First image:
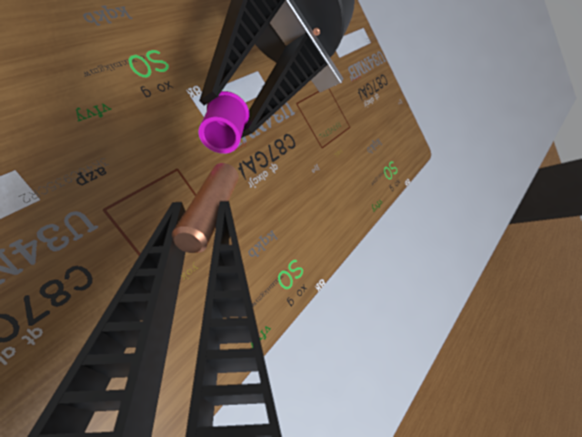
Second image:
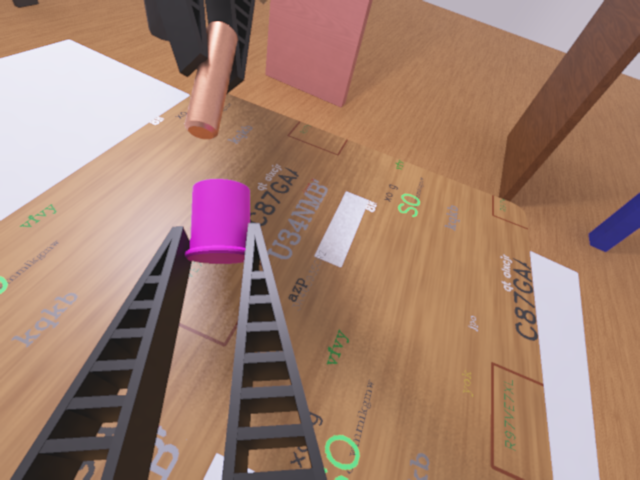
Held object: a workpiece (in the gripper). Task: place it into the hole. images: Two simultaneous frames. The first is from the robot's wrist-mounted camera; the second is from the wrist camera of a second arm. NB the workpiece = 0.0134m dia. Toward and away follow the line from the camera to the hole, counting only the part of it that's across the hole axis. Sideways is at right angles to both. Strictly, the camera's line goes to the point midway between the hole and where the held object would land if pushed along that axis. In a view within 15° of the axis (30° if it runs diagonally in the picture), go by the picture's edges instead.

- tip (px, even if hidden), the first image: [226, 173]
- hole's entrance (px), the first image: [219, 136]
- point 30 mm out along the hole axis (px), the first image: [207, 170]
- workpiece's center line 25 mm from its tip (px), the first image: [210, 202]
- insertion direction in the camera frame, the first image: [0.02, -0.73, 0.69]
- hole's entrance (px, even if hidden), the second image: [221, 190]
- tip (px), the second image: [200, 133]
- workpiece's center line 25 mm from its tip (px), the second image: [212, 80]
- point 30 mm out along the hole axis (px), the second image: [223, 123]
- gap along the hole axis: 2.5 cm
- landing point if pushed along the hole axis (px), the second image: [198, 189]
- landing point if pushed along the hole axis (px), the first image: [233, 145]
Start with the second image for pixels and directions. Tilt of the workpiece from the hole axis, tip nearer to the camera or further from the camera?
further
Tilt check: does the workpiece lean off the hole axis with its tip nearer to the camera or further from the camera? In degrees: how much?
3° further
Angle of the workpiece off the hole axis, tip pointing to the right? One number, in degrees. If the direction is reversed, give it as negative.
-9
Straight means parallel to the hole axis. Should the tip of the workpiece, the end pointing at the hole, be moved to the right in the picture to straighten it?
Yes
